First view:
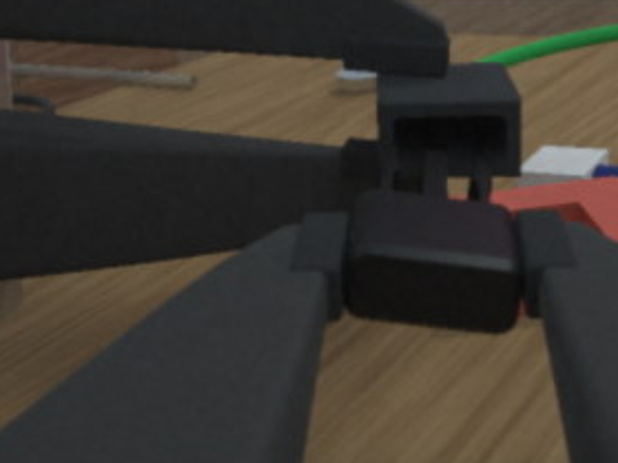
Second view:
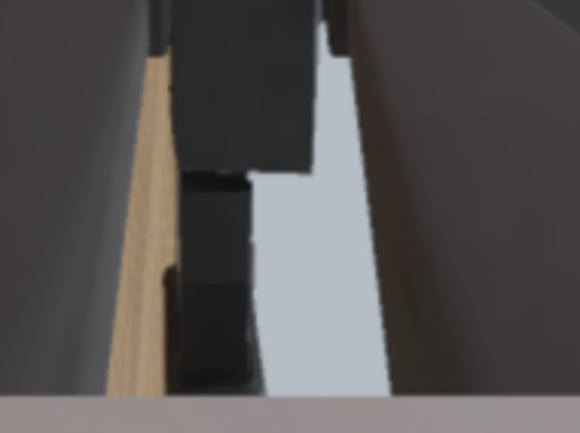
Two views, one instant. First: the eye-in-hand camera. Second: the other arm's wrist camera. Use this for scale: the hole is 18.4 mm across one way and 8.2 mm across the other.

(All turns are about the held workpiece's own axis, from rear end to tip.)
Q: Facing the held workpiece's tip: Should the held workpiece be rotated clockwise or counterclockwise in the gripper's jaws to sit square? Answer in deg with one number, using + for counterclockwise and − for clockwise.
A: -8.3
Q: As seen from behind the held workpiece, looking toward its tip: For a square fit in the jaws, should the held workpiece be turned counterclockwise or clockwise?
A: Counterclockwise
